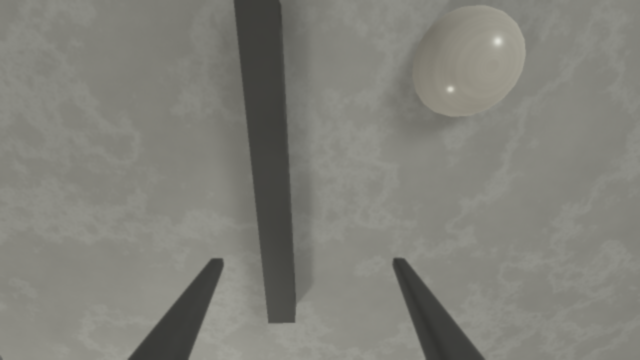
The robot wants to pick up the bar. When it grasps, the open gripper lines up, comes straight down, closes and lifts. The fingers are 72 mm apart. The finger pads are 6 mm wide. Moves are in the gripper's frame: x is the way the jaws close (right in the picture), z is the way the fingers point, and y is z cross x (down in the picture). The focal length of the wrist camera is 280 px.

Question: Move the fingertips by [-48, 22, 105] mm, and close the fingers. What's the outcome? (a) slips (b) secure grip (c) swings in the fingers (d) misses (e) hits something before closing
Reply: b

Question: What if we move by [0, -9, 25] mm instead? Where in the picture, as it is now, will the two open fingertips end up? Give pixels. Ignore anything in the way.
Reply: [236, 213] and [381, 214]

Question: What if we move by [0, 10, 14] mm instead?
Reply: [234, 261] and [382, 260]

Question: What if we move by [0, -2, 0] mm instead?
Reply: [223, 258] and [393, 257]

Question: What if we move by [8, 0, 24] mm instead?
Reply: [253, 230] and [395, 231]

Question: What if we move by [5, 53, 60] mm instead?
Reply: [264, 266] and [367, 266]

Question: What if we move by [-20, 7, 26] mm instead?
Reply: [199, 239] and [339, 239]

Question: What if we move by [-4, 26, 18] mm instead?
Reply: [231, 279] and [369, 278]
